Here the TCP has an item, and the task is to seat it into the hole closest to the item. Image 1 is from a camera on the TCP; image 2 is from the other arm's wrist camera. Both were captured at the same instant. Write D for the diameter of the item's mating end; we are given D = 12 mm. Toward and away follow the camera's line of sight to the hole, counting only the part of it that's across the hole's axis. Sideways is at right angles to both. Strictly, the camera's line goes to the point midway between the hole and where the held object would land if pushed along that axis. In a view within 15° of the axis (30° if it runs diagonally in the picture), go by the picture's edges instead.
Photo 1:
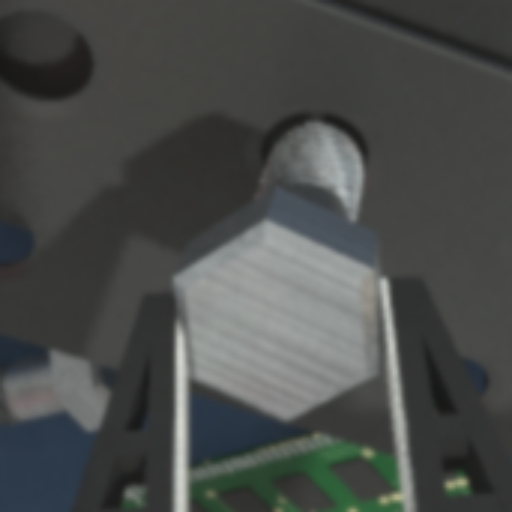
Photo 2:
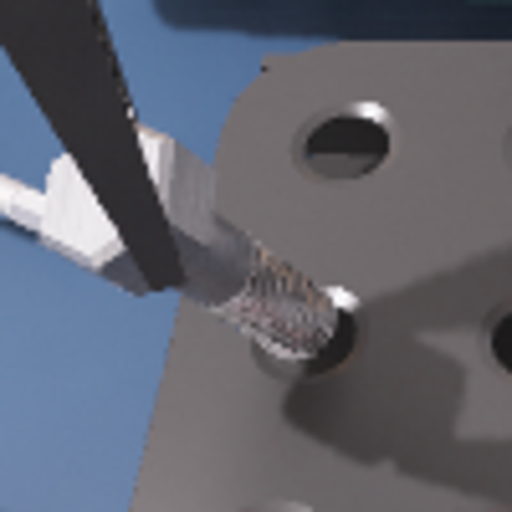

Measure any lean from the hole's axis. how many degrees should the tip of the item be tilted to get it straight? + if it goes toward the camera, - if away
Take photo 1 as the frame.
+21°
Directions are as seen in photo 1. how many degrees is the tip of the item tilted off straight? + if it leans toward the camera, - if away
-21°
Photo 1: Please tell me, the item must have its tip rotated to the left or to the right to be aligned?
To the left.
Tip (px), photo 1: (315, 168)
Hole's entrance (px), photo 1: (313, 158)
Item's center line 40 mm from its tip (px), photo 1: (278, 316)
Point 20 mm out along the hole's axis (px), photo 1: (302, 272)
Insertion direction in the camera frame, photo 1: [0.15, -0.77, 0.62]
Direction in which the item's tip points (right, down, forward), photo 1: [0.21, -0.50, 0.84]
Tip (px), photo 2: (304, 324)
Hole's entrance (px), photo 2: (309, 334)
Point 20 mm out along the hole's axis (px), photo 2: (272, 252)
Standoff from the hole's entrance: 2.1 mm
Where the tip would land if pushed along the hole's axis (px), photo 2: (307, 332)
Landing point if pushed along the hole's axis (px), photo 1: (316, 157)
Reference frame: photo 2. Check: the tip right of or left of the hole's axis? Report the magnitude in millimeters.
Left, 0.2 mm
